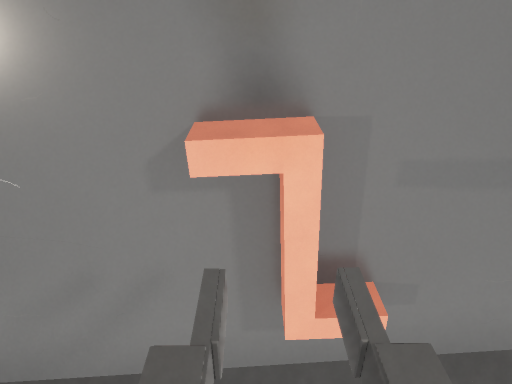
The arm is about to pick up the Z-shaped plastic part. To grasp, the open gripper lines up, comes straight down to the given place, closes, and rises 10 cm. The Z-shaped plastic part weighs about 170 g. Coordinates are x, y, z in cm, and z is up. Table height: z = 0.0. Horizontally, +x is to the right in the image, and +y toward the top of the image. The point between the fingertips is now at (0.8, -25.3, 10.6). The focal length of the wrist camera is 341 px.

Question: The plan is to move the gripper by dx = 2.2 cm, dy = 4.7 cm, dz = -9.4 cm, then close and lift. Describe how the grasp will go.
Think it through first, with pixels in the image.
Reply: Open fingertips: (274, 103) and (347, 102)
Their height above the table: 1.2 cm
Way in: clear.
Between the pads: nothing. They close 0.2 cm to the side of it.
Answer: The fingers miss it, and close on air.
